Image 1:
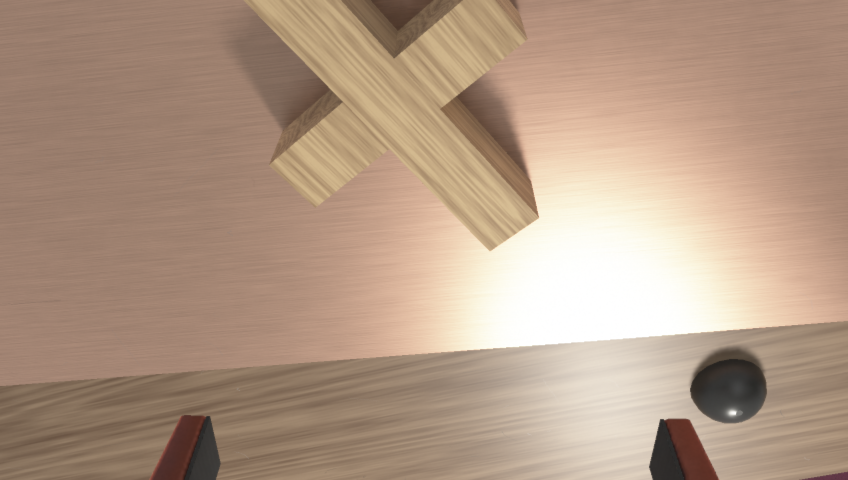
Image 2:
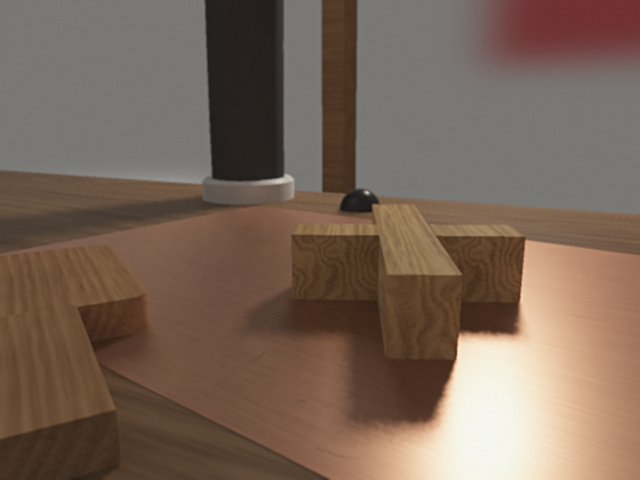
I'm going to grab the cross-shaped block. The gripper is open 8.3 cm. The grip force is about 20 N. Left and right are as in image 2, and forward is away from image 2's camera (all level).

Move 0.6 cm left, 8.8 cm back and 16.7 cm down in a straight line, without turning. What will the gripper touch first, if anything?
Nothing
